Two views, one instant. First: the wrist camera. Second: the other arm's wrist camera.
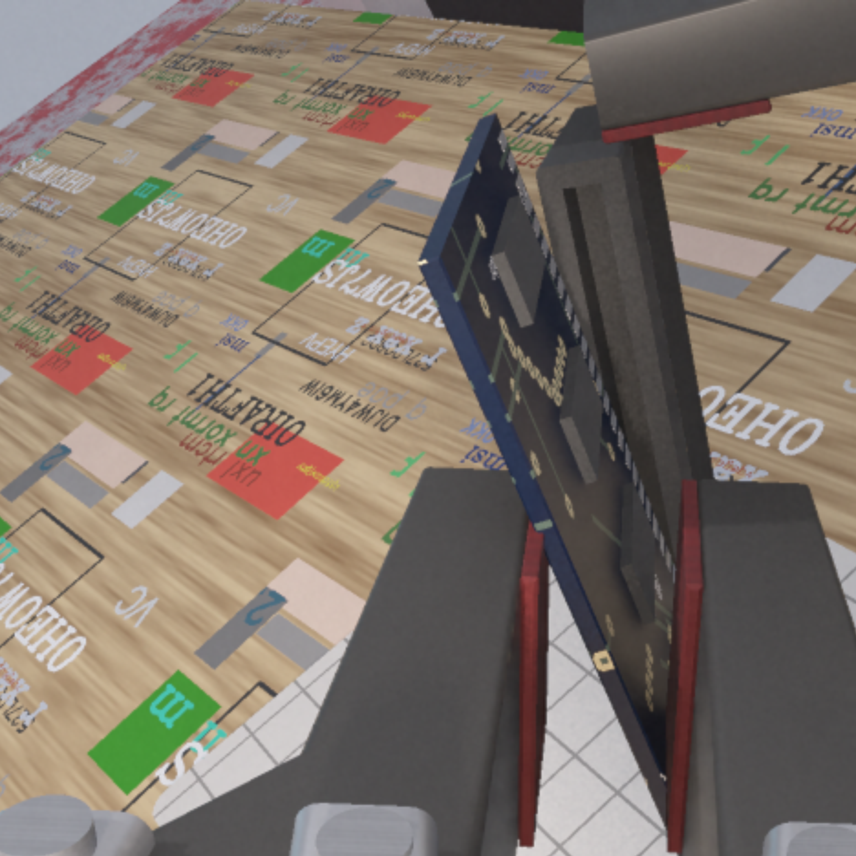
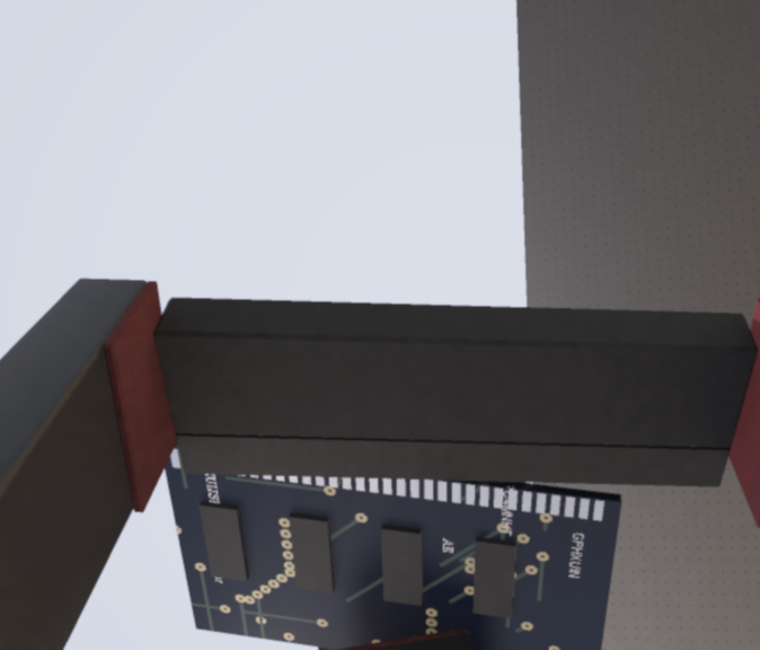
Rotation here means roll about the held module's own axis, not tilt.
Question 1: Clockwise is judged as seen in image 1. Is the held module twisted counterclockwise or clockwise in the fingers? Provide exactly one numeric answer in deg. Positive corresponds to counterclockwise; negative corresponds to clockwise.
+22.1
